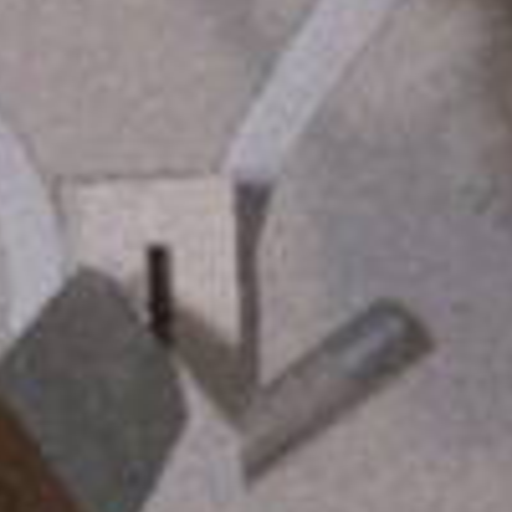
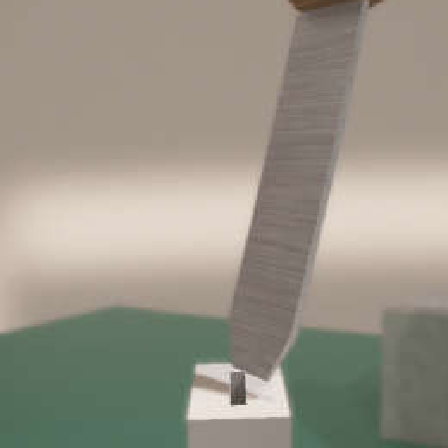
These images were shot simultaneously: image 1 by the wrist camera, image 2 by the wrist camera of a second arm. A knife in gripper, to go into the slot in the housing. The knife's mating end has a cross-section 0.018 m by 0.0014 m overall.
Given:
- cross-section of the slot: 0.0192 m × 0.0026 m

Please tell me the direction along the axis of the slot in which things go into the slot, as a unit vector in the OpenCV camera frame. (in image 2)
[0.04, 1.00, 0.09]
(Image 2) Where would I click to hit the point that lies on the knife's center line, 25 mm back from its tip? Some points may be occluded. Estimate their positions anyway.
(284, 224)
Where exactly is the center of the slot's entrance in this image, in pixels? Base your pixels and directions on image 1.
(162, 340)
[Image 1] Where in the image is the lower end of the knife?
(145, 326)
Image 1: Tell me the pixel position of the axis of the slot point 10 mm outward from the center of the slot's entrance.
(174, 348)
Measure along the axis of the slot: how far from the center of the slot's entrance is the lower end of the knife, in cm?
0.3 cm
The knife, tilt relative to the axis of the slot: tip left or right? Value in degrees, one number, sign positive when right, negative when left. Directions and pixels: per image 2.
-15
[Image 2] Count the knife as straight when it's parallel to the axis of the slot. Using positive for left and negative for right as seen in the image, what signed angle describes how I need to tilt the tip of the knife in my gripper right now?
-15°
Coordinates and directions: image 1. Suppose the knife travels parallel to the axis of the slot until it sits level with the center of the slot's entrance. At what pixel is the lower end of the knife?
(142, 324)
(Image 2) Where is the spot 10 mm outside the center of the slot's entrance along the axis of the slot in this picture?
(236, 329)
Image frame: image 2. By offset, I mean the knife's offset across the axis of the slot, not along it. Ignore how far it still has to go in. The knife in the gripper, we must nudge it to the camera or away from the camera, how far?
Away from the camera, 2 mm.
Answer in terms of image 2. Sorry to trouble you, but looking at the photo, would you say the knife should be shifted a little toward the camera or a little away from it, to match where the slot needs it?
away
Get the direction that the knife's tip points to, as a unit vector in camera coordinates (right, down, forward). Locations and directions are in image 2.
[-0.23, 0.97, -0.04]
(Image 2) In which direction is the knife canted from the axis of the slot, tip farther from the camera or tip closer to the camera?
Closer
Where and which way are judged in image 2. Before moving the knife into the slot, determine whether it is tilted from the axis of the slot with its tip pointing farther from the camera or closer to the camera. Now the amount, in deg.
8 degrees closer
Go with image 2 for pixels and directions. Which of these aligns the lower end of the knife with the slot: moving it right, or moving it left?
Left
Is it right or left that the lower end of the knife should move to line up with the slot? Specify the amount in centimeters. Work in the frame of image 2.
0.2 cm left
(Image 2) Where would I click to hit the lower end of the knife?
(249, 373)
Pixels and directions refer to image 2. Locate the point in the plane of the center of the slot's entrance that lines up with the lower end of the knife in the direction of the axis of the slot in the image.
(250, 390)
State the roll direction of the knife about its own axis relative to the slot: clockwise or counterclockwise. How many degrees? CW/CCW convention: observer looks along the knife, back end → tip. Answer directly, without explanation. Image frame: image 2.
32 degrees counterclockwise
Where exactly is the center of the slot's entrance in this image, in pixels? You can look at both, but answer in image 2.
(238, 387)
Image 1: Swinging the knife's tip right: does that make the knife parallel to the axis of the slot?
No
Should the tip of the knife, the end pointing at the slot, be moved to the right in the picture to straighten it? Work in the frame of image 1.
No
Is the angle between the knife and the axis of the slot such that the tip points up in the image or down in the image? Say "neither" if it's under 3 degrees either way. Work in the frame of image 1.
Up
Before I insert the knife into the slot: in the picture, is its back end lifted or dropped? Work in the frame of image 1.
Dropped
